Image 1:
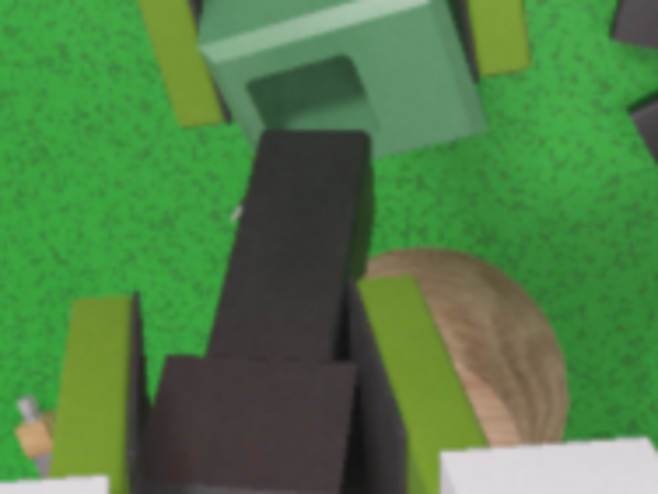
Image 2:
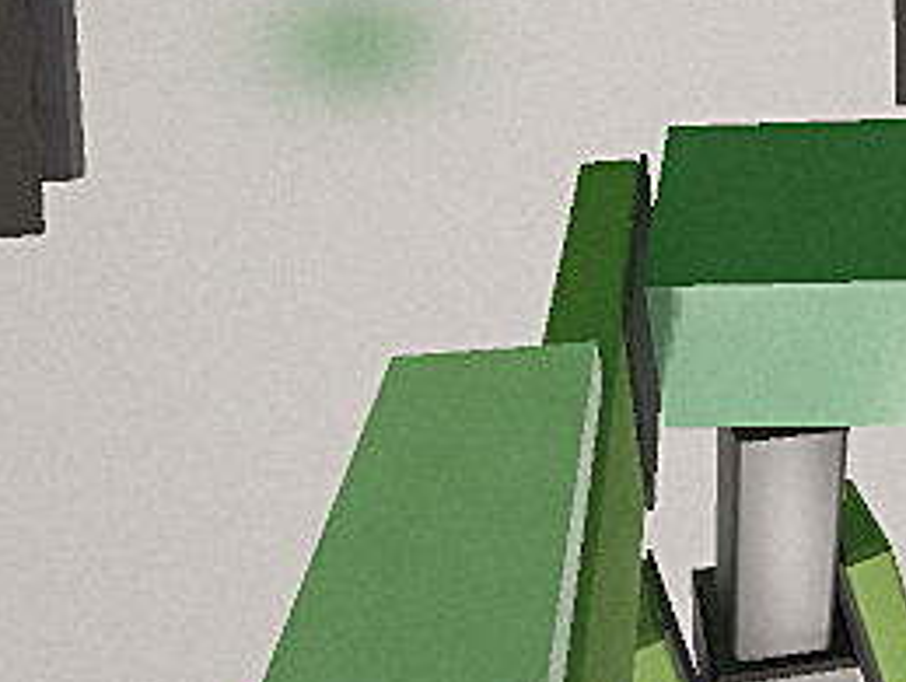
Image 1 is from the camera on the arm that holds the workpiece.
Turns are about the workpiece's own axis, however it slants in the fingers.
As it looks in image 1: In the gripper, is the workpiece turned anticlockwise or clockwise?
anticlockwise

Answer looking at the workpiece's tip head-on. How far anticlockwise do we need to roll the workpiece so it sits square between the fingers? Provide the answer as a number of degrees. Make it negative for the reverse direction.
+5

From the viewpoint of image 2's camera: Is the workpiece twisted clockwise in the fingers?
yes
